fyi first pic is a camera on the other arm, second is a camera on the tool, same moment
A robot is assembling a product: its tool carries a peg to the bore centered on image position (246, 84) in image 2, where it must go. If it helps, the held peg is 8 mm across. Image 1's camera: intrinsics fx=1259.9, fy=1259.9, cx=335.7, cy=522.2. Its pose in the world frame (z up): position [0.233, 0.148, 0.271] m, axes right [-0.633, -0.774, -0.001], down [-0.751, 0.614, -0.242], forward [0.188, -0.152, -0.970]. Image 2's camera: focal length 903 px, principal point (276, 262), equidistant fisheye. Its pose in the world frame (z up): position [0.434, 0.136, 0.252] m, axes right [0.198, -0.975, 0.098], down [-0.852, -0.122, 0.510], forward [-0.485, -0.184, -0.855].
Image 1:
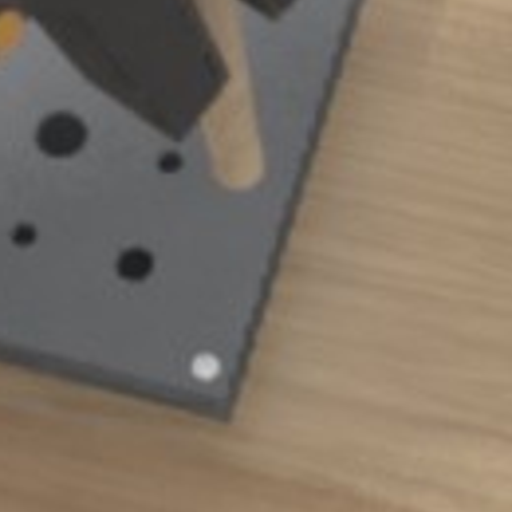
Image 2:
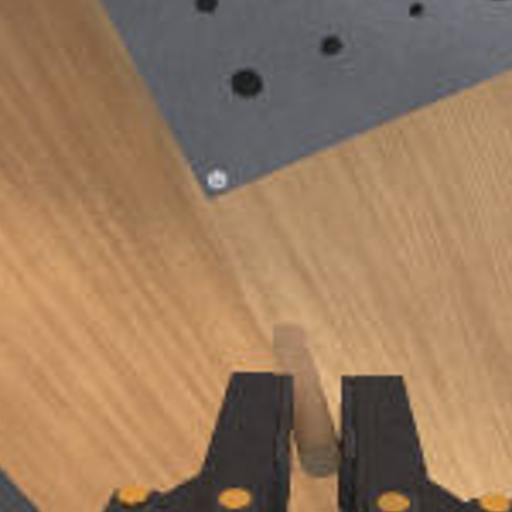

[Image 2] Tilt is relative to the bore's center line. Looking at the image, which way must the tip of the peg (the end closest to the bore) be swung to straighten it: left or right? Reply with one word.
right
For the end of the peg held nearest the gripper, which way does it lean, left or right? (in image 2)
right
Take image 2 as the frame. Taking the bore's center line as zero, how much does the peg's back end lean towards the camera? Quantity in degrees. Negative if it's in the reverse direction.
4.3
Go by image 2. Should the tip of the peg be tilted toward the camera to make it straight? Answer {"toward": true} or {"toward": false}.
{"toward": true}
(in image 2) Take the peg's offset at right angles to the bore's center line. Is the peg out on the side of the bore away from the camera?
Yes
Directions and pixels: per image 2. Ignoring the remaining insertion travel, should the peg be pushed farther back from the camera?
No.
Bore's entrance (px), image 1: (134, 263)
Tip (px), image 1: (238, 168)
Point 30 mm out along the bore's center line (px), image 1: (110, 195)
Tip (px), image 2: (288, 337)
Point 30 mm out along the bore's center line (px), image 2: (254, 124)
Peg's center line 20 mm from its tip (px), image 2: (302, 387)
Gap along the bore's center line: 73 mm
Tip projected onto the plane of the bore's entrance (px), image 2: (261, 193)
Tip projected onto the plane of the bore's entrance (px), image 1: (264, 341)
